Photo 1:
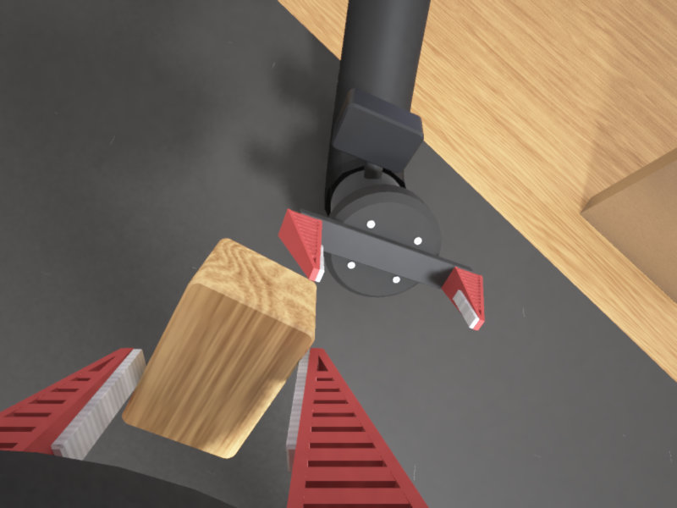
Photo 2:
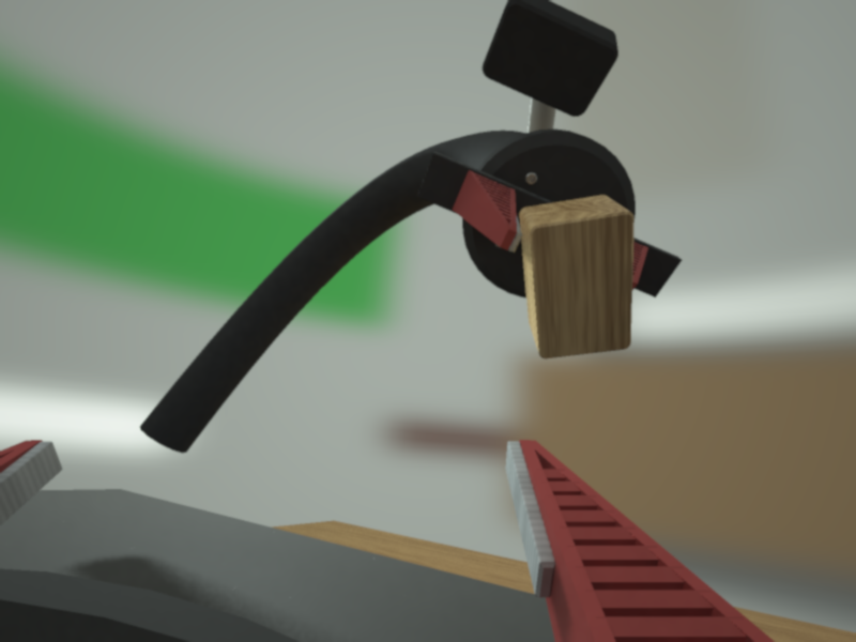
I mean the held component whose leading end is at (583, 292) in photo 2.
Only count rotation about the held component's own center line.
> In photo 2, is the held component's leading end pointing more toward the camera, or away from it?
Toward
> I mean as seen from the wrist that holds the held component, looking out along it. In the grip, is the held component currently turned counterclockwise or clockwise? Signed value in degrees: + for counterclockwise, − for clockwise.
-31
